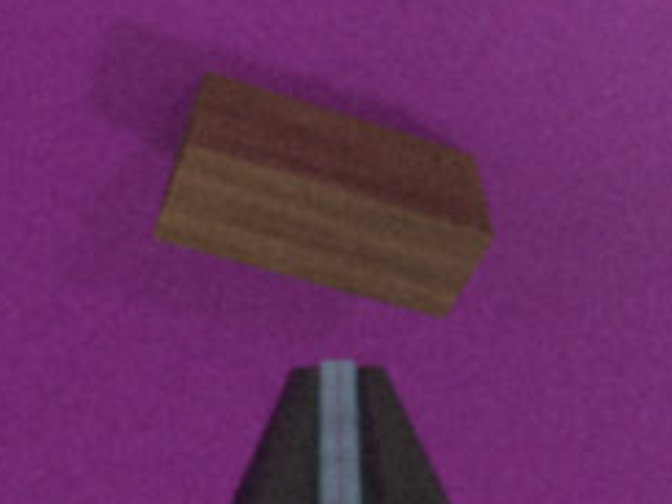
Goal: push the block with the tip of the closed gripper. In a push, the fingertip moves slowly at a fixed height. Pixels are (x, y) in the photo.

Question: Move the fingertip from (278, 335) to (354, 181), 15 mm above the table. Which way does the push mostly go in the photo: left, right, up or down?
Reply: up

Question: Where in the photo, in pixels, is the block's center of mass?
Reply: (323, 193)

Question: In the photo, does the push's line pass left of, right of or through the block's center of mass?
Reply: Right of it

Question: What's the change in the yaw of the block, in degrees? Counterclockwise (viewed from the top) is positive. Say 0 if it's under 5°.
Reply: 22
